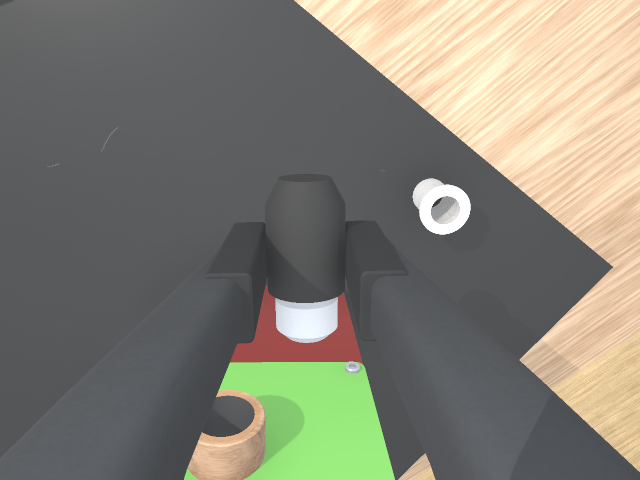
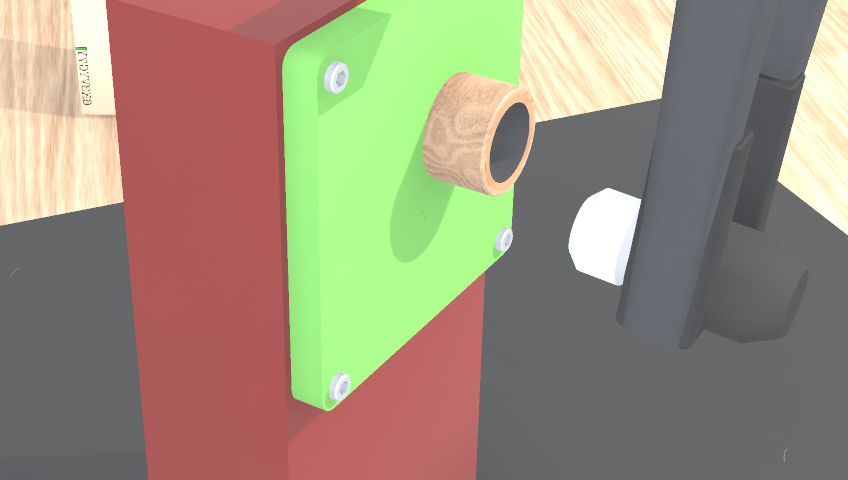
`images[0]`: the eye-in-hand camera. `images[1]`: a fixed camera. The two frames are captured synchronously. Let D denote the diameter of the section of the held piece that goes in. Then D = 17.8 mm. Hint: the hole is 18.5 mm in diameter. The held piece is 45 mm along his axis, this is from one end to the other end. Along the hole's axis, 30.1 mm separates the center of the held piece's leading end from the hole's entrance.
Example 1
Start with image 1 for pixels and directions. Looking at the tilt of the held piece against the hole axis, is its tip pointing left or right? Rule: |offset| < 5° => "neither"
neither

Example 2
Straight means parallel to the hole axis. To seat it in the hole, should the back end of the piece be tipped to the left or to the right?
right

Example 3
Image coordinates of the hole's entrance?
(224, 415)

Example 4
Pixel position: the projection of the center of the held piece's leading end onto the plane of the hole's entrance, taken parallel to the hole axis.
(303, 415)

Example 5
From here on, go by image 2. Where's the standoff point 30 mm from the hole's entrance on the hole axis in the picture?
(632, 178)

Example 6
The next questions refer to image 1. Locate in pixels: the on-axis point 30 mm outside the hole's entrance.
(222, 331)

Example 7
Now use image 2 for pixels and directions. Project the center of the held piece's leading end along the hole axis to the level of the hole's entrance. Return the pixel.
(453, 185)

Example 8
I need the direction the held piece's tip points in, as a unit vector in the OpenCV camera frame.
[-0.87, -0.34, 0.35]

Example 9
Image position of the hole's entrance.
(509, 142)

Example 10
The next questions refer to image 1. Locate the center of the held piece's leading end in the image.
(307, 332)

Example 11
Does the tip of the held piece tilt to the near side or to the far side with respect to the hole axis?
Near side

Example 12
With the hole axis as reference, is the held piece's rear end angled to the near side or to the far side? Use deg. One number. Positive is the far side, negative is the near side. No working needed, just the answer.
5

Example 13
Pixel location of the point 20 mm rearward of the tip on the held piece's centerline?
(306, 267)

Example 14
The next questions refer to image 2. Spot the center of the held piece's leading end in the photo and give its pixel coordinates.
(582, 225)

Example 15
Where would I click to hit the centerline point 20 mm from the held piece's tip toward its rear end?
(673, 259)

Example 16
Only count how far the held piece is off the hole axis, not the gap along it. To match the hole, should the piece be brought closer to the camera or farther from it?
Farther

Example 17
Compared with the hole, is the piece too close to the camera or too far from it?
Too close
